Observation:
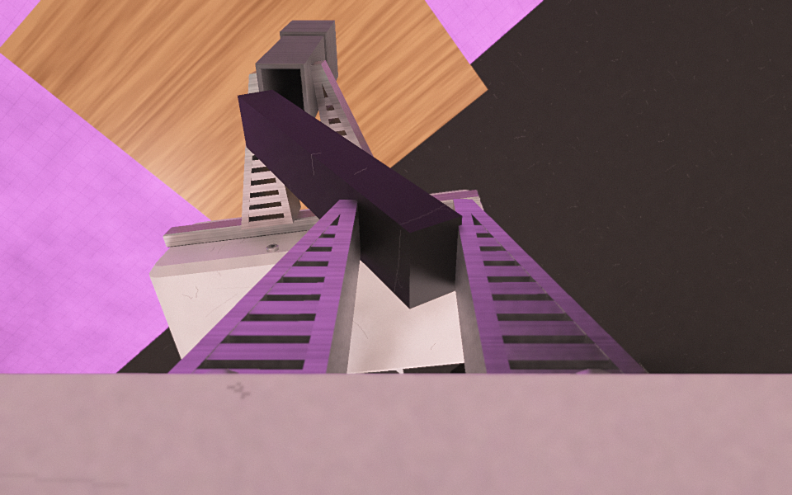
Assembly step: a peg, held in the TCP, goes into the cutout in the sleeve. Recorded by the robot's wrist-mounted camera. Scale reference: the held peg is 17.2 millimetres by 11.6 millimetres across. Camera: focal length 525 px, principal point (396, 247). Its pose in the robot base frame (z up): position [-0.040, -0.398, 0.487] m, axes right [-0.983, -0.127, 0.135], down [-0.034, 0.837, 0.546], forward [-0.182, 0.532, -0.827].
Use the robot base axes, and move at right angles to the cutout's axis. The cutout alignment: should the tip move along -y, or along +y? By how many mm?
3.6 mm -y

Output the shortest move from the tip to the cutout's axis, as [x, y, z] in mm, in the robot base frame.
[-5.1, -3.6, 0.8]

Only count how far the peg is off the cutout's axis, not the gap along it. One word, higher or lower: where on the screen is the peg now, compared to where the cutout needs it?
lower

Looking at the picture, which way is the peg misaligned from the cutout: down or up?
Down

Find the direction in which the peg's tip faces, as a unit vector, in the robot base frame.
[0.39, 0.07, -0.92]

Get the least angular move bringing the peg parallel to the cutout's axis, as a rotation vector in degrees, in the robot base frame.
[-4, 32, 1]

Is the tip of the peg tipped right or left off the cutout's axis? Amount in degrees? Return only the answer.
32° left

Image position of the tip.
(259, 118)

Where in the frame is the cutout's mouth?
(283, 97)

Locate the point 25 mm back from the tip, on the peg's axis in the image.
(287, 141)

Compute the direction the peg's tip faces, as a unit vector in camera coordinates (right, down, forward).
[-0.52, -0.45, 0.73]

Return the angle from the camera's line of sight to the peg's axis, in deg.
24

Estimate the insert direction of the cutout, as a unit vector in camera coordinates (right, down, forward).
[0.01, -0.53, 0.85]

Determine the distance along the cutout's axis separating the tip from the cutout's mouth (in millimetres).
14.4

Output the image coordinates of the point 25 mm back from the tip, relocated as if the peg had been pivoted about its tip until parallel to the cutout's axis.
(239, 146)

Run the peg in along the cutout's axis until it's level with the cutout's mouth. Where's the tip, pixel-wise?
(268, 105)
